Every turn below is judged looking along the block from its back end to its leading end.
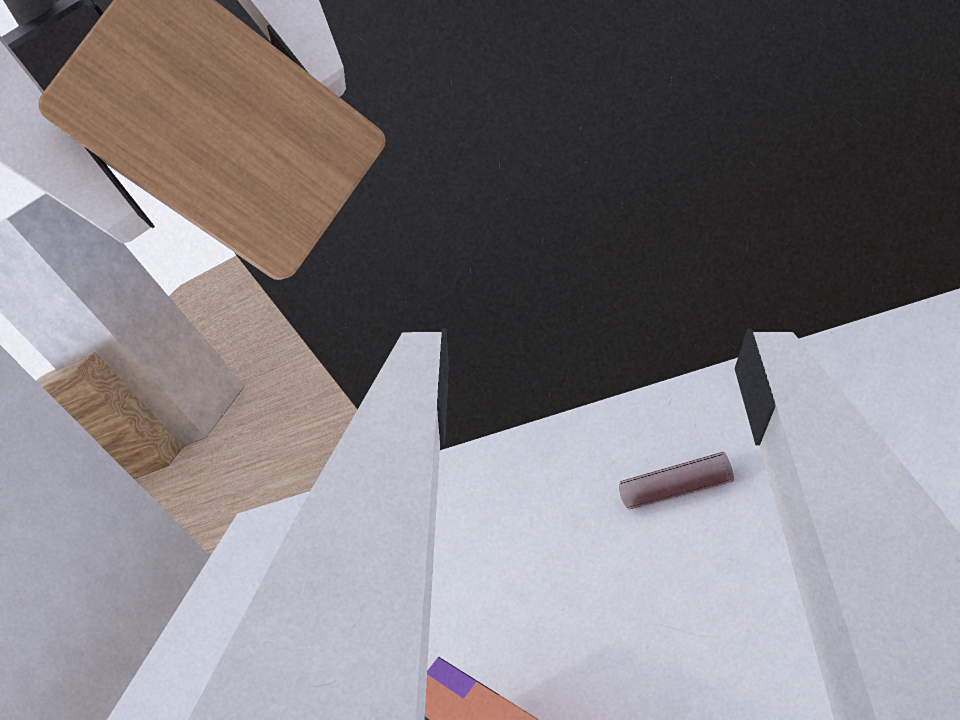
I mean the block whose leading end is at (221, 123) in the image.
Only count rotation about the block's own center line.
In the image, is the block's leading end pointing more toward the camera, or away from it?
toward

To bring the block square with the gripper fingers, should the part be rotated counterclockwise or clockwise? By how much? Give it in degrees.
18° counterclockwise
